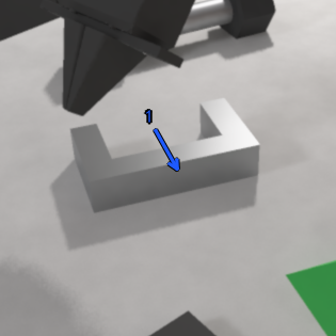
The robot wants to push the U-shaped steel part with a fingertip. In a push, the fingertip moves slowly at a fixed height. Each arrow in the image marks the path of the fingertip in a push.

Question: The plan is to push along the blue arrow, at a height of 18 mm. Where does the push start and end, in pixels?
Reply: From (155, 130) to (177, 169)

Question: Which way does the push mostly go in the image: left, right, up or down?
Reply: down

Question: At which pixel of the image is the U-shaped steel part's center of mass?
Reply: (166, 158)

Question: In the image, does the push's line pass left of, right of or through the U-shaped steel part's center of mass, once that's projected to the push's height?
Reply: Through it

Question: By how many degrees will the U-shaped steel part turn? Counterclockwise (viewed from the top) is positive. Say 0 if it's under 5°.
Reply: 0
